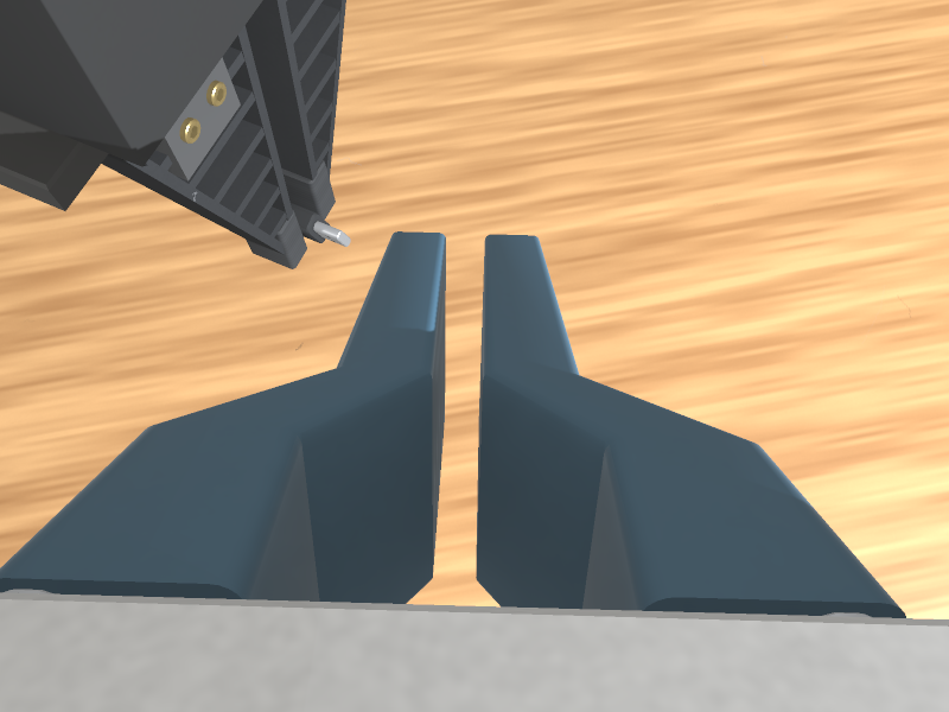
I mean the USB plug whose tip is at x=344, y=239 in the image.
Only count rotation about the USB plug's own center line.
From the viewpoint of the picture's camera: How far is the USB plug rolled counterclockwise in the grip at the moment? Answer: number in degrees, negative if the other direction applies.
17.1

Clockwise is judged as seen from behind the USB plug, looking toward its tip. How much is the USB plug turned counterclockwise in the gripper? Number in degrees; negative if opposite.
-17.1

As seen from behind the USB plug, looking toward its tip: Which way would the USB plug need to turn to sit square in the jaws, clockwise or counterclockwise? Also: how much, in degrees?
17.1° counterclockwise
